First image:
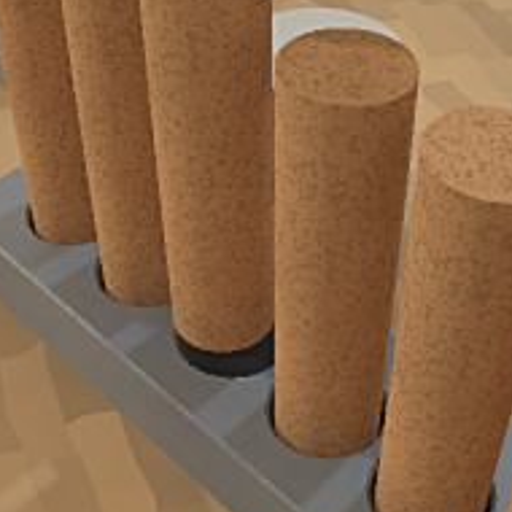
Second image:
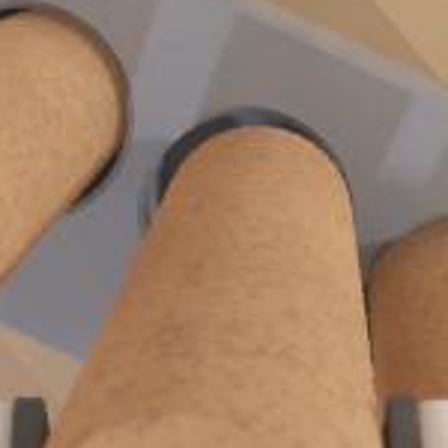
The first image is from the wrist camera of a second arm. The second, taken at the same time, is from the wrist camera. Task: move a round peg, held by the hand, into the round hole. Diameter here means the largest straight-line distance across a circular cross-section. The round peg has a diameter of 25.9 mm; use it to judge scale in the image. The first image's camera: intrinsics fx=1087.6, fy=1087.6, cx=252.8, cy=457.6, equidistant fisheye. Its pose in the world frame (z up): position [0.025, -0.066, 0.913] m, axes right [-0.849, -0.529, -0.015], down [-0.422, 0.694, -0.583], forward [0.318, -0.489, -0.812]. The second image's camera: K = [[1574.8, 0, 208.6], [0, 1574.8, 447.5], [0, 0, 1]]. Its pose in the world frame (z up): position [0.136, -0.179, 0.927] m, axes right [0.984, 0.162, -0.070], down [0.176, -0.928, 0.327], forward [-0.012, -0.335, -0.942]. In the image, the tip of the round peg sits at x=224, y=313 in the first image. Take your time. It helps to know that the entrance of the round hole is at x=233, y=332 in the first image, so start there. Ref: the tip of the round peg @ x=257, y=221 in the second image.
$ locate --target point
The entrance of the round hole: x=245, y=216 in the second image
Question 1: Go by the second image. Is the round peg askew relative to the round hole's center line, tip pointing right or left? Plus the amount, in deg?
1° left
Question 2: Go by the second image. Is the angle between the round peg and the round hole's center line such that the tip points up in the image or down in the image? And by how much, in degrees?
0°
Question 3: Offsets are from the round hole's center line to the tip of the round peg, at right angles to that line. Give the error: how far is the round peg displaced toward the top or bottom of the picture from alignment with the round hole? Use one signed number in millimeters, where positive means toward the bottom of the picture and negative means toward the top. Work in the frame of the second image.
-0.8 mm
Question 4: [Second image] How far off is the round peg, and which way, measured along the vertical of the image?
0.8 mm toward the top
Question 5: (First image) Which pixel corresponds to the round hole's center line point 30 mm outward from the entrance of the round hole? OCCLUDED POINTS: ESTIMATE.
x=230, y=248
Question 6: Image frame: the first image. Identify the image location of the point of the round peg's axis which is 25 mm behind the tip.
x=219, y=241
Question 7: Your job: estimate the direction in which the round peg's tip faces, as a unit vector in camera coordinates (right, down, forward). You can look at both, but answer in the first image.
[0.02, 0.59, 0.81]
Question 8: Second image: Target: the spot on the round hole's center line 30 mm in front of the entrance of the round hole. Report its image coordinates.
x=233, y=262
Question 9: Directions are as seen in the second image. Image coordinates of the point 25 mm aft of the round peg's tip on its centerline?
x=250, y=261
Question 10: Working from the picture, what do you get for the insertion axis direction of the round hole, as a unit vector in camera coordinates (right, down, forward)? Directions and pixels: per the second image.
[0.07, -0.33, 0.94]
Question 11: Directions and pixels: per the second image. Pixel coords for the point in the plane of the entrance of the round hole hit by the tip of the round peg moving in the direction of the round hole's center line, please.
x=259, y=211
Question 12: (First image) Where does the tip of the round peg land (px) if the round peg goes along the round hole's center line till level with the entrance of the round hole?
x=225, y=332
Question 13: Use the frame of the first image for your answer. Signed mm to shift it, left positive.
-2.2 mm
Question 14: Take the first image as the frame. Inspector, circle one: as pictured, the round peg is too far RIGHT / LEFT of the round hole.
Left
